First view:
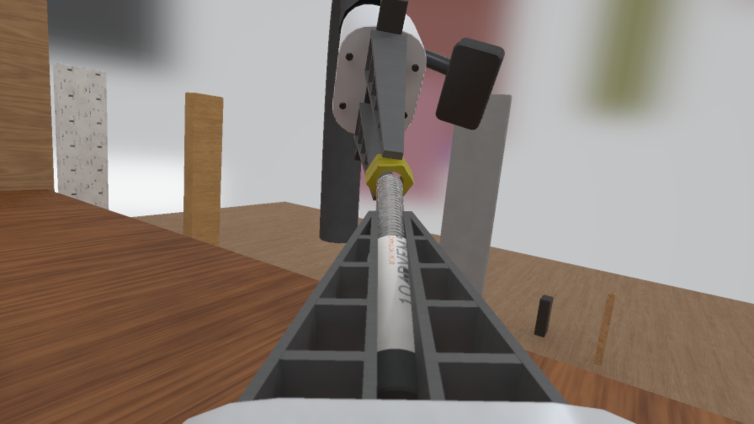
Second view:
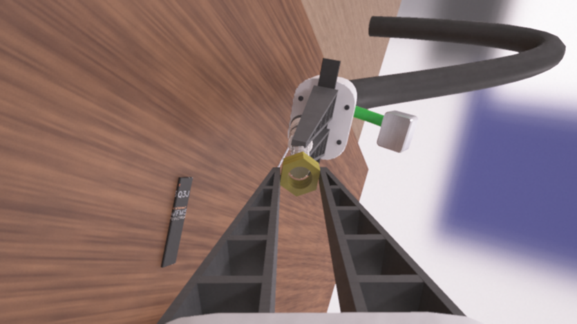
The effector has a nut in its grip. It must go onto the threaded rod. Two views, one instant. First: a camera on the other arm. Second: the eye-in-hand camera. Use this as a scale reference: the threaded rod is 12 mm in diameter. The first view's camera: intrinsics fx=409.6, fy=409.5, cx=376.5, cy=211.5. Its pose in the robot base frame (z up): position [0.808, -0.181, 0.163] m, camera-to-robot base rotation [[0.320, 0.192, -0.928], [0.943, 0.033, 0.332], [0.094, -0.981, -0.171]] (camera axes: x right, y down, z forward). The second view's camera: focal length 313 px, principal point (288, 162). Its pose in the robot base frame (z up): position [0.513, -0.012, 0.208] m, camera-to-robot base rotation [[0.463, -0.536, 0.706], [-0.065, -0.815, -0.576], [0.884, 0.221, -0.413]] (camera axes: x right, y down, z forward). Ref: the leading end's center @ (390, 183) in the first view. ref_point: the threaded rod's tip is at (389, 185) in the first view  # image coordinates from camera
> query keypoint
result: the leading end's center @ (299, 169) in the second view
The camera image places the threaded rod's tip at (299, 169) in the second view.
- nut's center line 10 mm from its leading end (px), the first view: (388, 171)
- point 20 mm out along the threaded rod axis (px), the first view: (388, 164)
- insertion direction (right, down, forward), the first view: [-0.01, 0.57, -0.82]
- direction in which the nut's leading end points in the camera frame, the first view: [0.04, 0.62, -0.79]
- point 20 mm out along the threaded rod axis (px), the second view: (298, 184)
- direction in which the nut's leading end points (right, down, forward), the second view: [0.00, -0.40, 0.92]
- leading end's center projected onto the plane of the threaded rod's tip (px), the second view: (299, 168)
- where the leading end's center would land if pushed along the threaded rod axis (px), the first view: (390, 185)
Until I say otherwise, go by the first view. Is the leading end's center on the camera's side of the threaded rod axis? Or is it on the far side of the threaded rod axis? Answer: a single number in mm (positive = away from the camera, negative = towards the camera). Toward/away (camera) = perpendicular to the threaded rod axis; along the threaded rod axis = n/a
0.1
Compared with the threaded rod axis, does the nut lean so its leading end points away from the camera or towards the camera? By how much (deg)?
3 deg away
